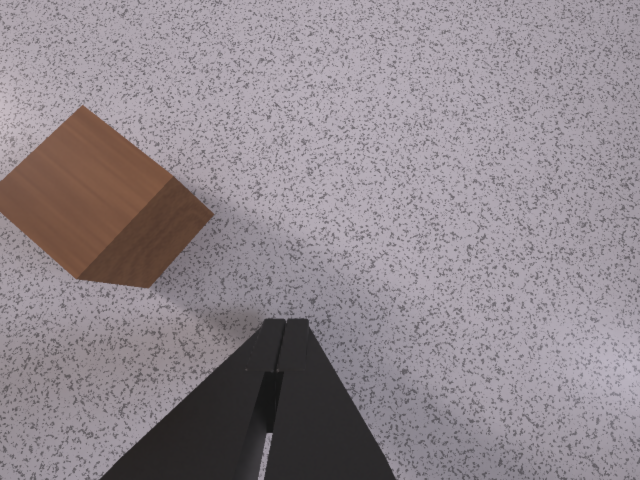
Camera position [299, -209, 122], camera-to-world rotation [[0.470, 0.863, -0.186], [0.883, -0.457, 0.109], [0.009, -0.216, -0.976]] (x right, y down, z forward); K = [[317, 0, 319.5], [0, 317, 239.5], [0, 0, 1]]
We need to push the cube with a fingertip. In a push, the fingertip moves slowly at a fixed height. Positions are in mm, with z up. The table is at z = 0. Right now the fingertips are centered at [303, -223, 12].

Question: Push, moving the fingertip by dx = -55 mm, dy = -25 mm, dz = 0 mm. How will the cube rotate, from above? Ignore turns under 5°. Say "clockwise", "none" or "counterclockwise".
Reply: none

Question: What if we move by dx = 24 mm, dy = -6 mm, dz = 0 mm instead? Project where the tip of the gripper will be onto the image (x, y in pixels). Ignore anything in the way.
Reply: [303, 422]
